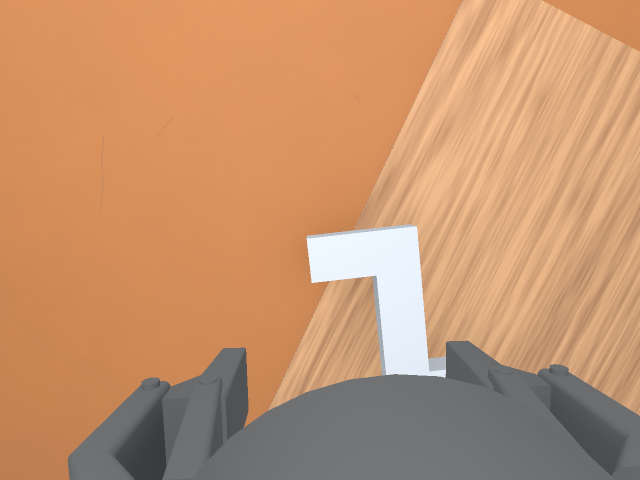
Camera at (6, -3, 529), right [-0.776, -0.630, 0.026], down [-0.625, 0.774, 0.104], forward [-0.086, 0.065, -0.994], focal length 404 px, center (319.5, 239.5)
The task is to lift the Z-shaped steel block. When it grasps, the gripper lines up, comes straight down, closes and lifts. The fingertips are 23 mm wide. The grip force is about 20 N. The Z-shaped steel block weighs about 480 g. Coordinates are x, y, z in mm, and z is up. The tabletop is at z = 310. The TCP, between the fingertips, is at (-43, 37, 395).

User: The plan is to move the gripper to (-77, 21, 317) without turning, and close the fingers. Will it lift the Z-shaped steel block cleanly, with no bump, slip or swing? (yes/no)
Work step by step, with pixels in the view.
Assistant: Open fingertips: (337, 330) and (463, 326)
Their height above the table: 7 mm
Way in: clear.
The fingers overlap it by 9 mm from their tips.
Width at the pads: 24 mm
Once gripped, the pads press on it head-on.
Weight: about 480 g
Center of mass: (399, 319), 5 mm horizontally from the middle of where it's gripped
The pads can hold that.
Answer: yes

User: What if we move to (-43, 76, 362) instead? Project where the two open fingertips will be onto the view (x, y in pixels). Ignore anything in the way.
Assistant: (203, 413) and (362, 407)
